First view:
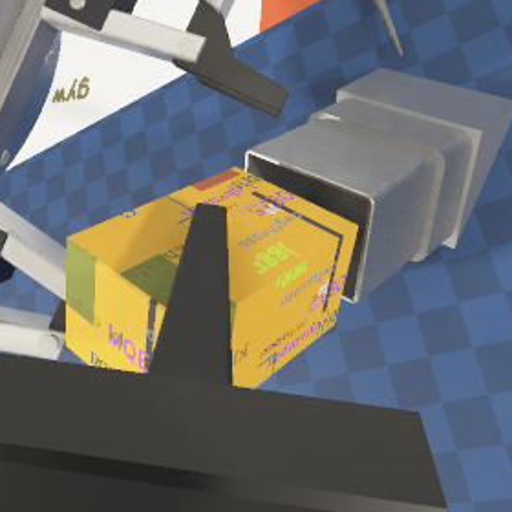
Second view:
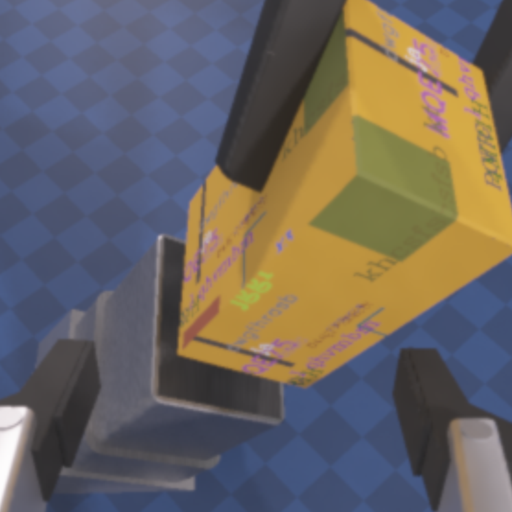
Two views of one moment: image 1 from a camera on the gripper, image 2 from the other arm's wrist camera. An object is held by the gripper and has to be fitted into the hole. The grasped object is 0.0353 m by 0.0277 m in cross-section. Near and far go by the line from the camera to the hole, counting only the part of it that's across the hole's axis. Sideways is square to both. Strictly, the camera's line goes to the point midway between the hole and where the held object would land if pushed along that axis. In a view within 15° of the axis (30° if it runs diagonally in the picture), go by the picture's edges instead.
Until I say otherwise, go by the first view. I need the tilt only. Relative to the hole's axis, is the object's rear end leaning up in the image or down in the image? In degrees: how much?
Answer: Up, 1 degree
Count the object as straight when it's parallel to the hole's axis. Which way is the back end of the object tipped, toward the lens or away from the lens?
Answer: Toward the lens
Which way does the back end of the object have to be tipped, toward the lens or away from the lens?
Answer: Away from the lens
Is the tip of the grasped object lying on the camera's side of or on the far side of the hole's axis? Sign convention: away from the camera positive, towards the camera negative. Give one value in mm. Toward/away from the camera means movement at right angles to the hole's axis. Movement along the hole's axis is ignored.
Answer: -2.2
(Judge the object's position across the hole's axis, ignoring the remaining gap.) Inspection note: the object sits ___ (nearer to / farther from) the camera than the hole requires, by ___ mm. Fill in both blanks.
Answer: Nearer to, 2.2 mm
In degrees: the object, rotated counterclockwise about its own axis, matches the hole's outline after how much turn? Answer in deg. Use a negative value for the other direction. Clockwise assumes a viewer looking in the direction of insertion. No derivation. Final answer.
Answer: +3
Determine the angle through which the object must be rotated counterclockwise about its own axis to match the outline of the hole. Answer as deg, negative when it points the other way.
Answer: +3
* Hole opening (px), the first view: (299,224)
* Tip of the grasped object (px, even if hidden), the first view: (284,242)
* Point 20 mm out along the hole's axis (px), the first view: (249,255)
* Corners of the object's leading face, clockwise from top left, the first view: (238,168), (357,225), (334,320), (225,256)
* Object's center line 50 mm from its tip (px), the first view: (133,332)
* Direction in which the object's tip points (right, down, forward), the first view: [0.70, -0.27, 0.67]
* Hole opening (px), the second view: (222,328)
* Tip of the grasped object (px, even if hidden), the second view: (245,295)
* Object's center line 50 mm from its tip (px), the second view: (415,128)
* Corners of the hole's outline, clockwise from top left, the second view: (164,237), (275,274), (281,419), (157,395)
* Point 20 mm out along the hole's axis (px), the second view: (275,286)
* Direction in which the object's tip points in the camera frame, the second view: [-0.50, 0.39, 0.78]
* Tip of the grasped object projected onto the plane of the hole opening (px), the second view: (221,315)
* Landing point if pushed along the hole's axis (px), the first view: (308,227)
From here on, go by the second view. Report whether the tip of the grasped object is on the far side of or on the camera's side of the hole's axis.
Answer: Far side
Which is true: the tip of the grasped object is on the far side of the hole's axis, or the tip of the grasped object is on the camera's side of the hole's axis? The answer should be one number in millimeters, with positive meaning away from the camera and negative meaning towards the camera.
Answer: +1.9
